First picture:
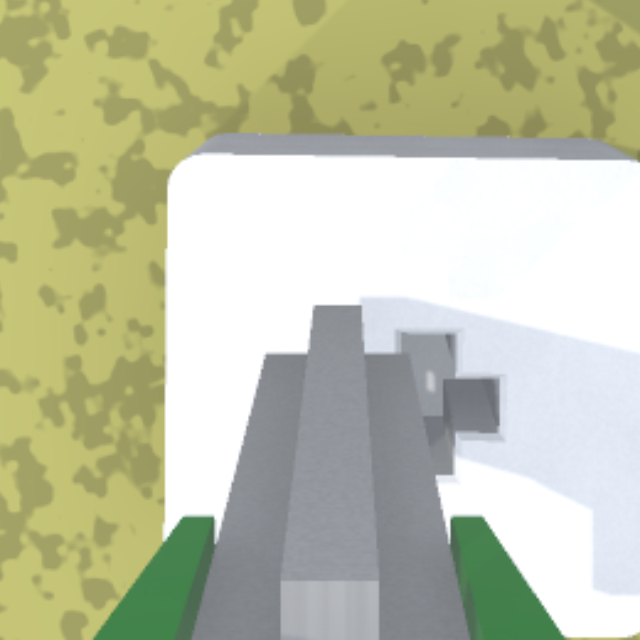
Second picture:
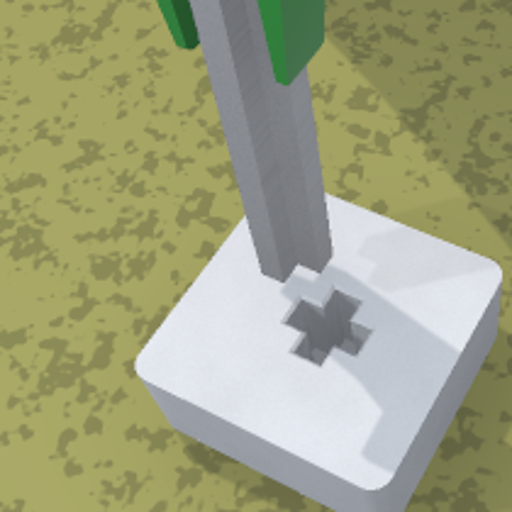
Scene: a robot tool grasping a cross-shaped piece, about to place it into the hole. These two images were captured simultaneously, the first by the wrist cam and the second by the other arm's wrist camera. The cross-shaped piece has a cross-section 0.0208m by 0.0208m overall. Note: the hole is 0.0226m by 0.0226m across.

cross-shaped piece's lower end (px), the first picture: (337, 376)
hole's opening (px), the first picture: (428, 406)
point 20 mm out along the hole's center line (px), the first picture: (435, 451)
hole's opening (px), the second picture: (328, 324)
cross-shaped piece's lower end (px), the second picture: (293, 250)
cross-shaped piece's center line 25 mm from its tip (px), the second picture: (281, 189)
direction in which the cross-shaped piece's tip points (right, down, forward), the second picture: [0.01, 0.55, 0.83]
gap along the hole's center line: 15.2 mm
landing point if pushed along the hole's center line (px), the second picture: (301, 281)
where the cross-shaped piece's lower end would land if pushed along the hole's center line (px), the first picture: (339, 348)
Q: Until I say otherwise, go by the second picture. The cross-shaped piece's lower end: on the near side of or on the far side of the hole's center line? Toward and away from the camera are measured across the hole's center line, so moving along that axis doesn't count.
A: far side
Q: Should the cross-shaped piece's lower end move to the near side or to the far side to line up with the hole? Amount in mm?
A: 16.1 mm to the near side
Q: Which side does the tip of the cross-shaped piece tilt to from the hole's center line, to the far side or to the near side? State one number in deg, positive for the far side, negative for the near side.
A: -1
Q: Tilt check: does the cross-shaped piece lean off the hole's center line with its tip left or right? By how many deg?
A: 2° left
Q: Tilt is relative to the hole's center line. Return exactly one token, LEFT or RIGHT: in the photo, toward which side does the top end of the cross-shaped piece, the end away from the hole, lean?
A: RIGHT
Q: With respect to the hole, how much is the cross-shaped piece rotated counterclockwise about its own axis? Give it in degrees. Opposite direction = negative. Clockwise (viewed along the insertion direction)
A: +1
